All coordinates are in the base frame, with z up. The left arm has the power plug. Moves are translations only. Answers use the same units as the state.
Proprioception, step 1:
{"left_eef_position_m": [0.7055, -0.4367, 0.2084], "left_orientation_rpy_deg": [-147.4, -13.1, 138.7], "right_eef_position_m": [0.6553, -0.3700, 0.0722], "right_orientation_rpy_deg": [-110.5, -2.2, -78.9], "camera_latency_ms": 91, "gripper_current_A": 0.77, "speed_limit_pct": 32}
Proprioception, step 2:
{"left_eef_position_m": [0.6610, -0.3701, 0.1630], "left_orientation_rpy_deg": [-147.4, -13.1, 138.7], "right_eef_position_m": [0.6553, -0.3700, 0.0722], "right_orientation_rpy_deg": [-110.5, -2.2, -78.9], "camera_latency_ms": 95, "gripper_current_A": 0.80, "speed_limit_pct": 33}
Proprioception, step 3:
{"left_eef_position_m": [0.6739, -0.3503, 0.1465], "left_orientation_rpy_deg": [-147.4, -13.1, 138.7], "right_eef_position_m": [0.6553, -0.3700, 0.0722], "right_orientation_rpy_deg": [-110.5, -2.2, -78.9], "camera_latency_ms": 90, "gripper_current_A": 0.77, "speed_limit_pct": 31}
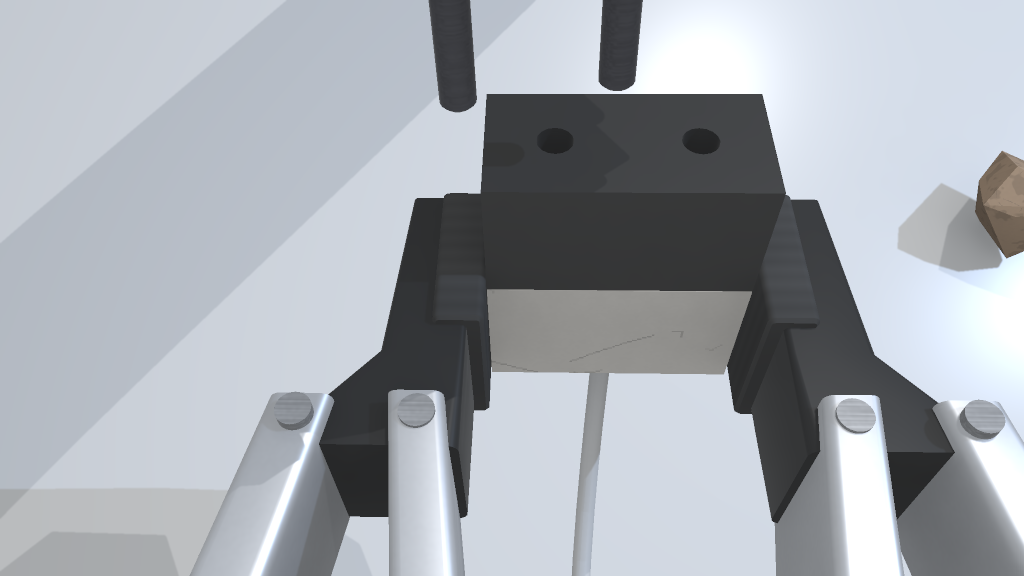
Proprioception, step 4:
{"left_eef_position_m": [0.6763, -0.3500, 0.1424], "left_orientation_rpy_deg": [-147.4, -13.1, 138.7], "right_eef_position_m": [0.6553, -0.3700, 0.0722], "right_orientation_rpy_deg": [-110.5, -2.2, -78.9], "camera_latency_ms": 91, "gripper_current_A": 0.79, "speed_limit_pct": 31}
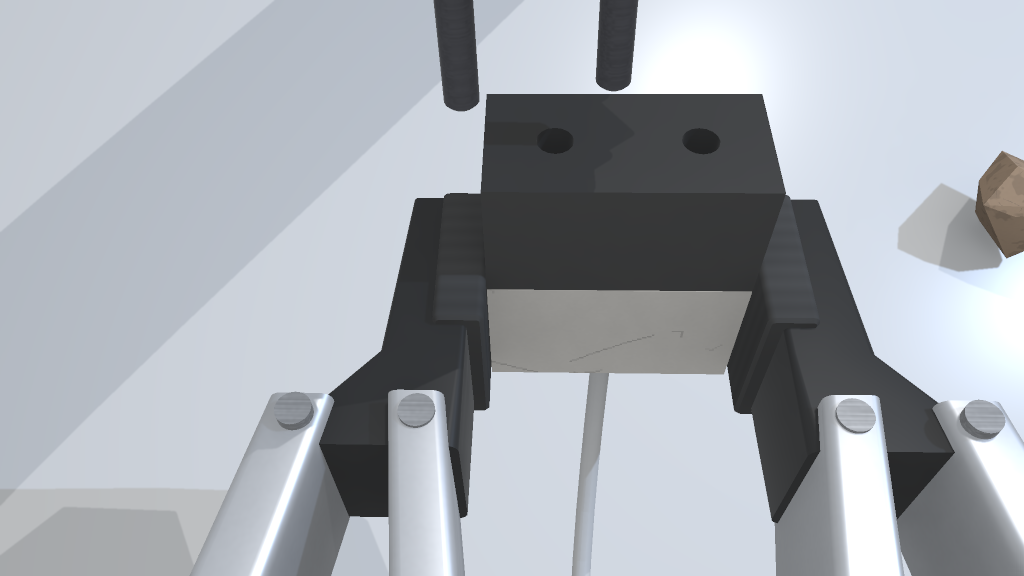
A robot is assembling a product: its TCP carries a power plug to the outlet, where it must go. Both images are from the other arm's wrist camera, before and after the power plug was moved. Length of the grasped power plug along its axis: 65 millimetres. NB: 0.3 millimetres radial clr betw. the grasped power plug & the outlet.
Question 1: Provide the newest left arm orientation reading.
[-147.4, -13.1, 138.7]
